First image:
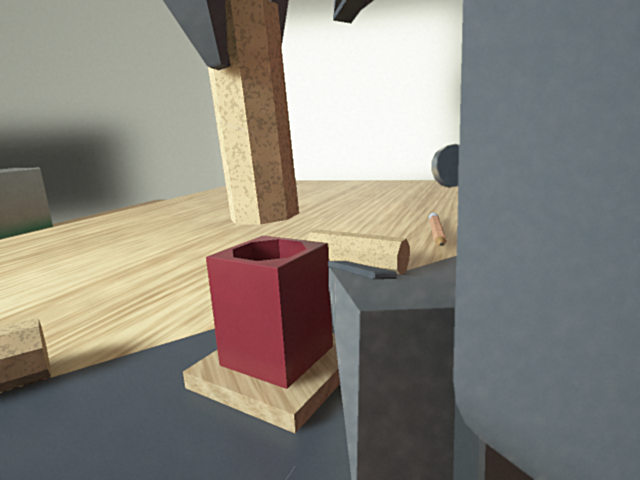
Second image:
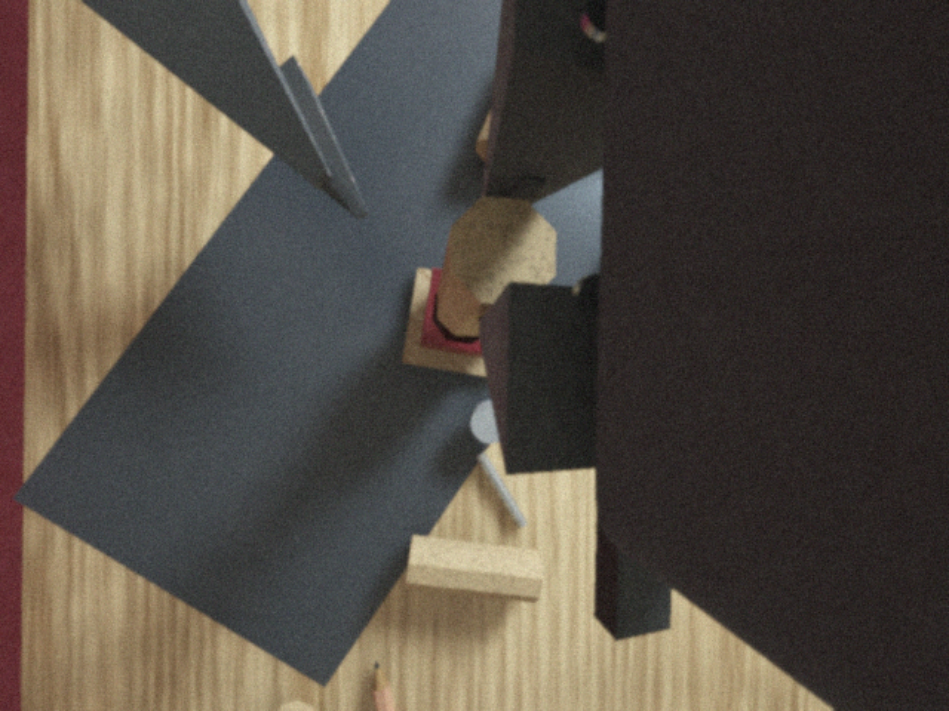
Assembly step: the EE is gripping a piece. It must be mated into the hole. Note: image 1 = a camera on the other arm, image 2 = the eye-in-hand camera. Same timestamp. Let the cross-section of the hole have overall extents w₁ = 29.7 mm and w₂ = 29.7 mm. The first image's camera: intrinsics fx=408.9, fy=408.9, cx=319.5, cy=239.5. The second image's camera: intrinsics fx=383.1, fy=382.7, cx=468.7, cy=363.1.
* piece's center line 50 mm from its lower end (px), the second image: (485,277)
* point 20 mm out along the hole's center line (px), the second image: (467,305)
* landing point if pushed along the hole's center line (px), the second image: (464,310)
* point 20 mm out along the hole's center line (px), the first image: (264,201)
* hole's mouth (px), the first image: (268,249)
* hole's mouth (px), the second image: (464,311)
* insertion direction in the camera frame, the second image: [-0.09, 0.01, 1.00]
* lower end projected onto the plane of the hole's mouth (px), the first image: (268,249)
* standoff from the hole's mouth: 1.39 cm
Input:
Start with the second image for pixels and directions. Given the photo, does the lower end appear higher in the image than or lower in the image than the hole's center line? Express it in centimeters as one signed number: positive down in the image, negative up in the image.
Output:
-0.05
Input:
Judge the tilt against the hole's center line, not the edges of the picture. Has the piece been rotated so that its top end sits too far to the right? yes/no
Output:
yes
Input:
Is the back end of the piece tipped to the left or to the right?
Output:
right
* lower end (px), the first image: (265,216)
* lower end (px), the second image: (466,306)
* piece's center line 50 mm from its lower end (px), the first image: (248,86)
